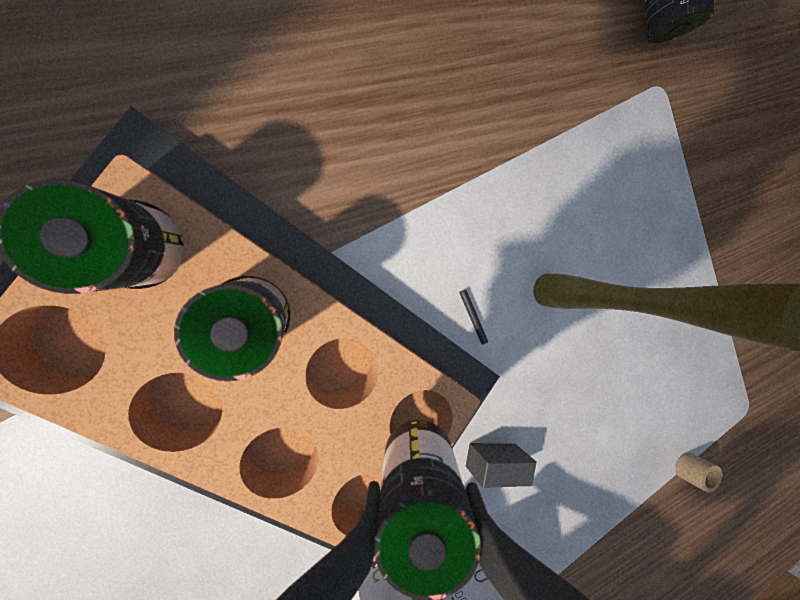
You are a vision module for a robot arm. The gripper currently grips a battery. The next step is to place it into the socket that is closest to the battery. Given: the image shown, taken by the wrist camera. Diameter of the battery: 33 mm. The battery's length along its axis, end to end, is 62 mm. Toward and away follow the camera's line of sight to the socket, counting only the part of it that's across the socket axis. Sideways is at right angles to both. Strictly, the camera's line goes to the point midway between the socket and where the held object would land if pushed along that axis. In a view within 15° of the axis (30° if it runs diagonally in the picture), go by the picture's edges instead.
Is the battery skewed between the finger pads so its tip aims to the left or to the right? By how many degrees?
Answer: 0.0 degrees

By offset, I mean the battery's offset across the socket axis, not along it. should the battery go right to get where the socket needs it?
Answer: yes

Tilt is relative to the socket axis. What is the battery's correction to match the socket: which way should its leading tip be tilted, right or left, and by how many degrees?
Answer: Left, 11.6 degrees

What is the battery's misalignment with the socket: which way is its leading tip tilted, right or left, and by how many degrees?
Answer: Right, 11.6 degrees

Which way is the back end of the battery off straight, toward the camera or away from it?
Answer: Toward the camera, by 12.8°.
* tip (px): [418, 452]
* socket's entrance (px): [421, 422]
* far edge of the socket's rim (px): [438, 446]
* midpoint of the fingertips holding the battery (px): [422, 499]
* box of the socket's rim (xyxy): [389, 390, 452, 454]
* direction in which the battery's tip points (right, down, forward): [0.01, -0.03, 1.00]

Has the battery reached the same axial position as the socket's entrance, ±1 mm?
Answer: no
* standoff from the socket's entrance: 0.0155 m
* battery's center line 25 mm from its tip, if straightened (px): [438, 485]
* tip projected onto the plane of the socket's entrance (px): [408, 437]
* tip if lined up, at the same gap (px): [432, 436]
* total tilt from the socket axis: 17.2 degrees
